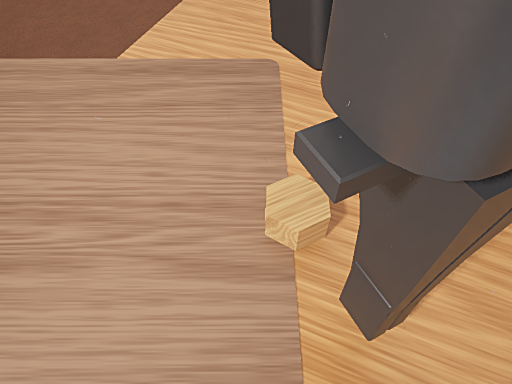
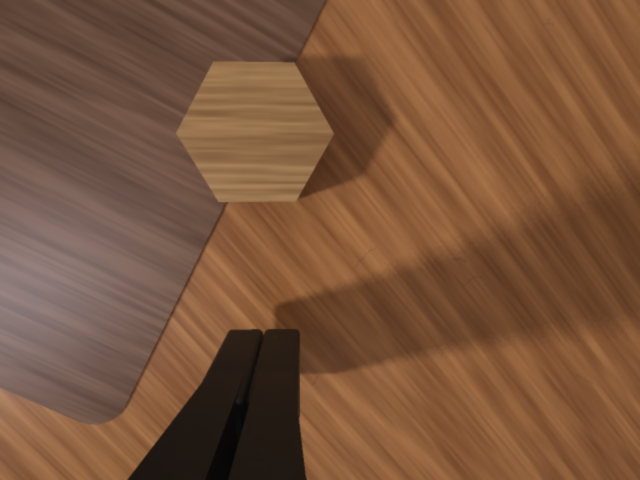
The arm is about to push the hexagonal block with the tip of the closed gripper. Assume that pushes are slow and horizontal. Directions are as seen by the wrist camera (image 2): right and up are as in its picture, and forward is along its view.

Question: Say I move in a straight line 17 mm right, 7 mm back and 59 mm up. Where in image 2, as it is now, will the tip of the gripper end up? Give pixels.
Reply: [332, 135]

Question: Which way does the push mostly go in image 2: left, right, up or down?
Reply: up

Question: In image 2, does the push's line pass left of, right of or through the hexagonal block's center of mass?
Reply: Right of it

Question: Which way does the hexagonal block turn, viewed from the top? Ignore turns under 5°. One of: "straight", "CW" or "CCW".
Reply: CCW
